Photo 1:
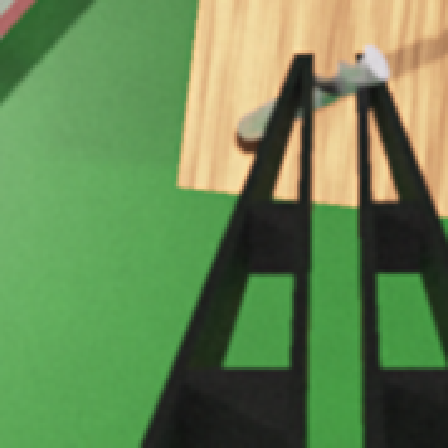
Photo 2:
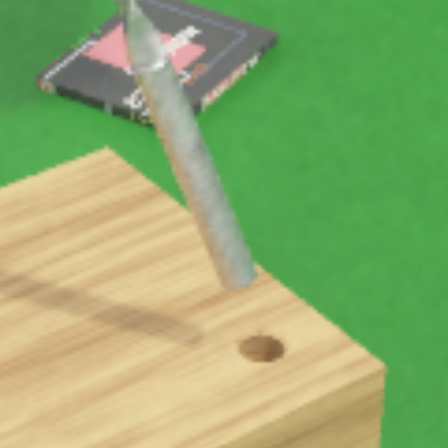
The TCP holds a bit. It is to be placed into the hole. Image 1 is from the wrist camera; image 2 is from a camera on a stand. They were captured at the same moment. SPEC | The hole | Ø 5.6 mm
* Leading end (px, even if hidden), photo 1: (249, 126)
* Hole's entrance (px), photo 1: (250, 138)
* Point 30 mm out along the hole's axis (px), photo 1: (236, 167)
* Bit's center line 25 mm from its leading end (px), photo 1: (284, 109)
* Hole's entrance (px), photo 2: (262, 345)
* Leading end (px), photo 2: (240, 281)
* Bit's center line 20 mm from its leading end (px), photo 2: (184, 144)
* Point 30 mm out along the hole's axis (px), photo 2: (273, 139)
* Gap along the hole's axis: 11.2 mm
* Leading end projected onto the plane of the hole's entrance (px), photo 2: (236, 355)
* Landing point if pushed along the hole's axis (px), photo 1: (254, 118)

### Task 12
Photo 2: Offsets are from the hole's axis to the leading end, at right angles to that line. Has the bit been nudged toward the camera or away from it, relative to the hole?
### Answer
Toward it

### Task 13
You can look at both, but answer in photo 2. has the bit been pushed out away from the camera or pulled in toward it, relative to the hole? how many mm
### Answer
pulled in toward the camera, 2.1 mm

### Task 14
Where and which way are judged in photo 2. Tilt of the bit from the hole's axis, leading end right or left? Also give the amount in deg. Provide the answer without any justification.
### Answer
21° right

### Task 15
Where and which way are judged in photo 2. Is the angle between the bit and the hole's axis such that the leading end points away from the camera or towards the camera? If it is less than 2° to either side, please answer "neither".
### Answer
neither

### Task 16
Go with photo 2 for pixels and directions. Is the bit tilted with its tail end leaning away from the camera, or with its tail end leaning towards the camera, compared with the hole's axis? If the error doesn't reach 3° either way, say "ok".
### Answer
ok
